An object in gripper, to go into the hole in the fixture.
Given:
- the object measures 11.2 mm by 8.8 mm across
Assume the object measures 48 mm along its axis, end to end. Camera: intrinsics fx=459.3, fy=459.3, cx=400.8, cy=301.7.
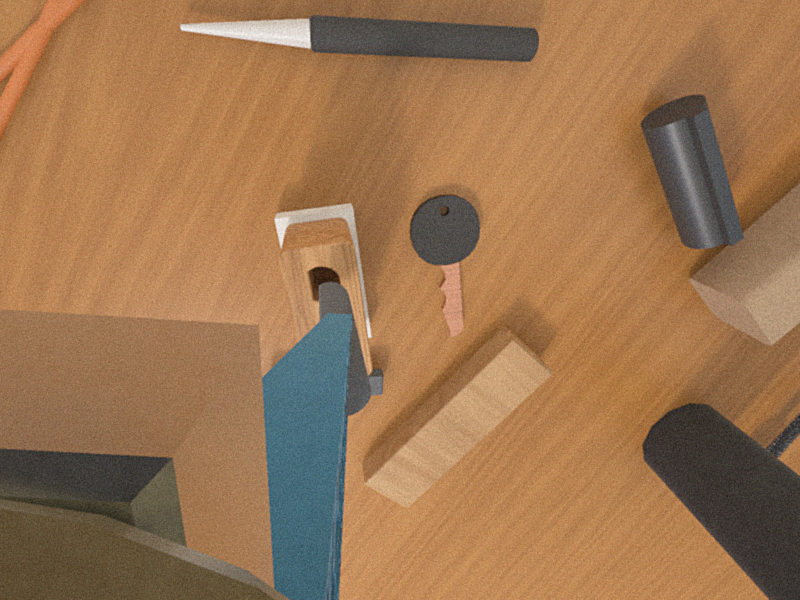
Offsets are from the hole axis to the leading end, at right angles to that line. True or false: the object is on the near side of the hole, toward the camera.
False

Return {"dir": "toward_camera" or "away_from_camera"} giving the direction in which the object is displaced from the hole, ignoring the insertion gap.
{"dir": "away_from_camera"}

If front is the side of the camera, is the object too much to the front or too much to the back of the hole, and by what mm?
Too much to the back, 2.1 mm.

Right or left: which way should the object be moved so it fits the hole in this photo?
left

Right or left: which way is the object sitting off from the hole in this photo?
right

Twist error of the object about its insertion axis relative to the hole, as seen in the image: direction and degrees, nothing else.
clockwise 10°
